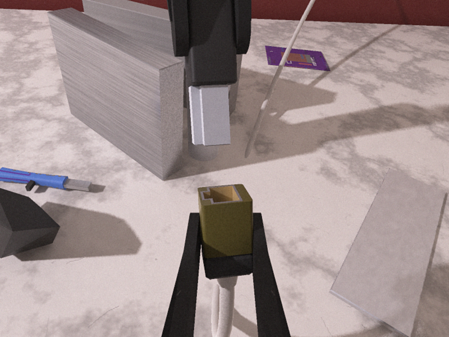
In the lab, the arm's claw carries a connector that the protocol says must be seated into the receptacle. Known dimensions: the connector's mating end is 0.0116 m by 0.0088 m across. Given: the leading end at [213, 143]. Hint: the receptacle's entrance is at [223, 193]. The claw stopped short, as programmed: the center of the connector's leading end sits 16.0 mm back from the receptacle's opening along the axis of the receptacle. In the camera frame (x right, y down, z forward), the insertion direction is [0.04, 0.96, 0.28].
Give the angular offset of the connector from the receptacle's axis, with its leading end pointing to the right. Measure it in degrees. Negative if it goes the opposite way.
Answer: 0.4

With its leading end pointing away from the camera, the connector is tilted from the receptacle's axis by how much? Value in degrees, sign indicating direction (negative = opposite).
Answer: -5.2

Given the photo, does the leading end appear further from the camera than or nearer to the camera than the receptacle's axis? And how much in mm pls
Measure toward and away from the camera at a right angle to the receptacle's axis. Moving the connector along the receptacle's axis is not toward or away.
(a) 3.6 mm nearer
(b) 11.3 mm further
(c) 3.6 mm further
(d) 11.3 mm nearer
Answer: a

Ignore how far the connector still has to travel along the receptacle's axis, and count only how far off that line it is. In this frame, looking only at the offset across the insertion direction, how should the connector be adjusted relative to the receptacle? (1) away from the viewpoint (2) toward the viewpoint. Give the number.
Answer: 1

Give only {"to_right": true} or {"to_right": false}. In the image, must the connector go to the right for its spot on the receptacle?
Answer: {"to_right": true}
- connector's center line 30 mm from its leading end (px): [207, 23]
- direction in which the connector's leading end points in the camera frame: [0.05, 0.98, 0.19]
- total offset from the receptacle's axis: 4.2 mm
